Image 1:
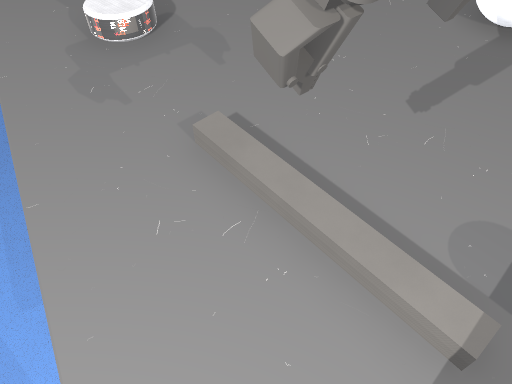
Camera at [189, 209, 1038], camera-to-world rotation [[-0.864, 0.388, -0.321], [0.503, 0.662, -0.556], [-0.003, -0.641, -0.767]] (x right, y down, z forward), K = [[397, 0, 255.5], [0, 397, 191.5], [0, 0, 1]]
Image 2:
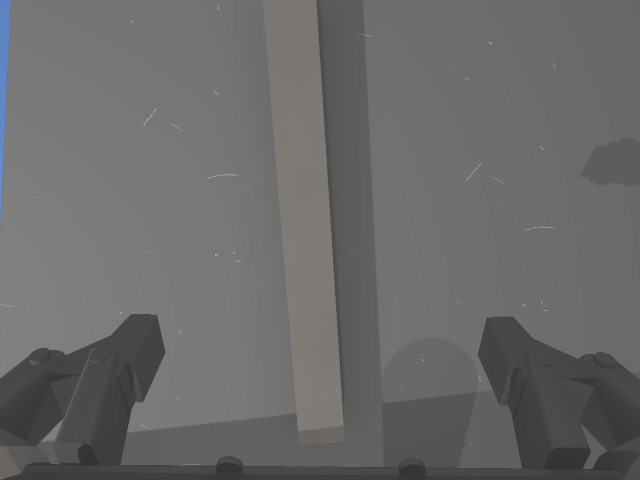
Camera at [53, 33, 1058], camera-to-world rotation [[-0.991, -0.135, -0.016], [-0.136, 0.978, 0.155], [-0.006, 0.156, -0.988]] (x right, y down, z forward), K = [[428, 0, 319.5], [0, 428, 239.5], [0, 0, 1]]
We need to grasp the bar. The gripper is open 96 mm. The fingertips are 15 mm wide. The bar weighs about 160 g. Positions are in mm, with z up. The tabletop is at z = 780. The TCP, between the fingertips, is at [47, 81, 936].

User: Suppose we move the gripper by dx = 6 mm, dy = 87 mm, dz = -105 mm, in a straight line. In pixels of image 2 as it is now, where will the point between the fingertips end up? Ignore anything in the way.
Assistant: [291, 408]

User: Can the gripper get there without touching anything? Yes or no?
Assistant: Yes
